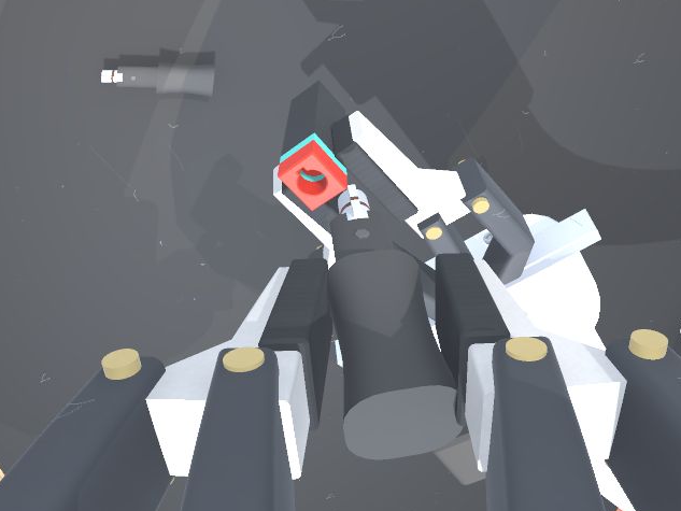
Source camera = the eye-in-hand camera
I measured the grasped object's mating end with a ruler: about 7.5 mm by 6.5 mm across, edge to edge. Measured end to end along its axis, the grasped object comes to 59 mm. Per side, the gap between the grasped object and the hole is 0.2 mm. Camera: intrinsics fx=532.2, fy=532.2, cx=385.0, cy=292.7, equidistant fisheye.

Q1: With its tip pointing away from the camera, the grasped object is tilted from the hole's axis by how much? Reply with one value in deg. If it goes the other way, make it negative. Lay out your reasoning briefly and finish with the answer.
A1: Tip at (352, 201)
50 mm back along its center line: (394, 376)
If it were straight, that would be at (361, 393)
The difference has a component of 14.3 px towards the camera
At about 3.93 px/mm, that's 14.3 / 3.93 = 3.6 mm
Its tail end leans asin(3.6 / 50) = 4° that way, so its tip points away from the camera
So: +4
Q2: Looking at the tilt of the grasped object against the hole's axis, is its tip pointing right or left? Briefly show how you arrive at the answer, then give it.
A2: Tip at (352, 201)
50 mm back along its center line: (394, 376)
If it were straight, that would be at (361, 393)
The difference has a component of 31.7 px right
At about 6.72 px/mm, that's 31.7 / 6.72 = 4.7 mm
Its tail end leans asin(4.7 / 50) = 5° that way, so its tip points left
So: Left
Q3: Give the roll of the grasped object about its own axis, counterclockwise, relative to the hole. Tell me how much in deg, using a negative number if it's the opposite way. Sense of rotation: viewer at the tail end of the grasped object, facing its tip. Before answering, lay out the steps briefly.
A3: Across its tip, its midline runs from (337, 202) to (366, 199)
Matched to the hole, that would run from (340, 209) to (364, 192)
So it's rolled about 33° clockwise
So: -33
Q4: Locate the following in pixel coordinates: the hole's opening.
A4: (312, 183)
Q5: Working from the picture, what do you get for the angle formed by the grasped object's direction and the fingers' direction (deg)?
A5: 20
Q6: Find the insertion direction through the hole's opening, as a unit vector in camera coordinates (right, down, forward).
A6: [-0.07, -0.70, 0.71]
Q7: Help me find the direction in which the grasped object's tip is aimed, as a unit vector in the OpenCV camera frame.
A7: [-0.17, -0.65, 0.75]
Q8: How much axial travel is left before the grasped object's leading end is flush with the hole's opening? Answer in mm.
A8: 7.0 mm
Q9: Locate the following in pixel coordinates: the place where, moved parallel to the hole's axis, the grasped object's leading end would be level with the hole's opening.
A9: (351, 183)
